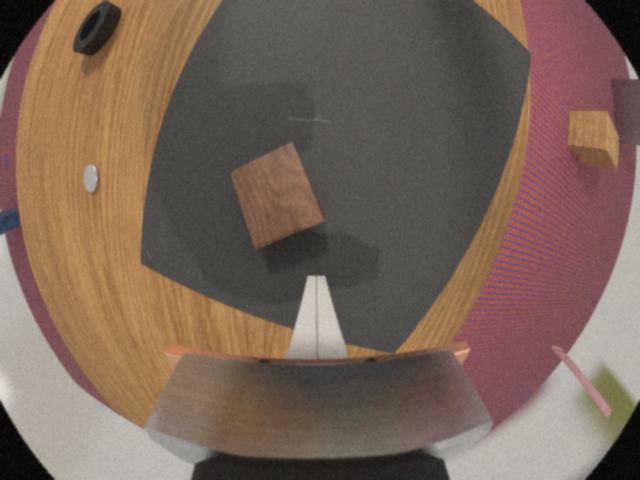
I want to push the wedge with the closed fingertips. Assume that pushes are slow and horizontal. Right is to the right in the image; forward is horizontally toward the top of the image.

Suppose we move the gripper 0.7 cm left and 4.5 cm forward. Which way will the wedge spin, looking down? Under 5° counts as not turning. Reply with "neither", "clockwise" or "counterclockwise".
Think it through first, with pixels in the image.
The push goes from (316, 278) to (303, 210).
In the image, it goes mostly up.
The center of mass is at (278, 202).
The push's line passes right of the center of mass.
Pushing up, right of the center of mass, turns it counterclockwise.
Answer: counterclockwise
